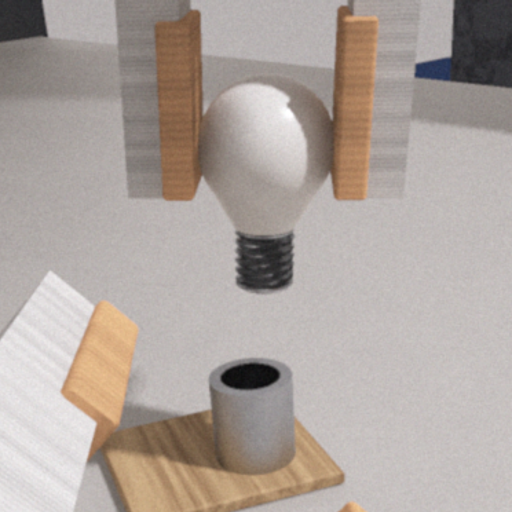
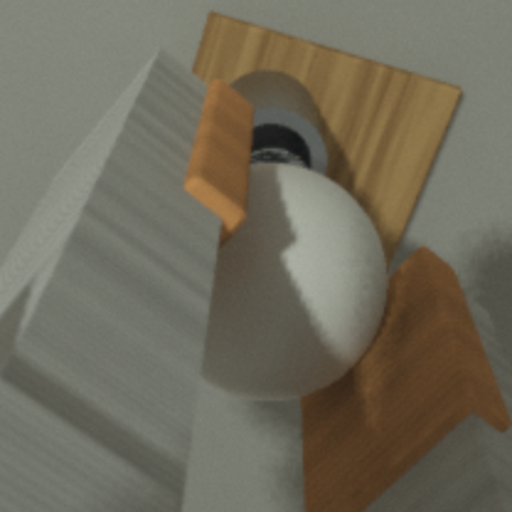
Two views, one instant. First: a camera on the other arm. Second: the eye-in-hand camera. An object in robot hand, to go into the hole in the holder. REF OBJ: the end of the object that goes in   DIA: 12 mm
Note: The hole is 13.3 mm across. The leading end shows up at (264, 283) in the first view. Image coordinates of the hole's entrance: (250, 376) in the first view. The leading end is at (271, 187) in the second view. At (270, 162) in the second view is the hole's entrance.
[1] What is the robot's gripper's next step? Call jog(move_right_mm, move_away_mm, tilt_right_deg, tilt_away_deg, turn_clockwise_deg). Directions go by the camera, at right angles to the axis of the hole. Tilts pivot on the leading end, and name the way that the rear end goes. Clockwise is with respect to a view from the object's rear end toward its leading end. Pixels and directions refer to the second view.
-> jog(0.2, 6.0, 2, 3, 0)
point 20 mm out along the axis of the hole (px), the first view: (244, 290)
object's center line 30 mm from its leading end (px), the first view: (265, 131)
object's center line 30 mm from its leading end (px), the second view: (269, 293)
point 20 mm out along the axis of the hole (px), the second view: (276, 217)
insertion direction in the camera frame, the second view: [-0.05, -0.41, 0.91]
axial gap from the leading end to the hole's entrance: 22.7 mm
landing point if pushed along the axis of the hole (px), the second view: (265, 127)
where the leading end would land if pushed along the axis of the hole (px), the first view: (270, 383)
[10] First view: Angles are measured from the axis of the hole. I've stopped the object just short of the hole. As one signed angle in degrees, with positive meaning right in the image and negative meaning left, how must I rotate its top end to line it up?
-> -3.7°
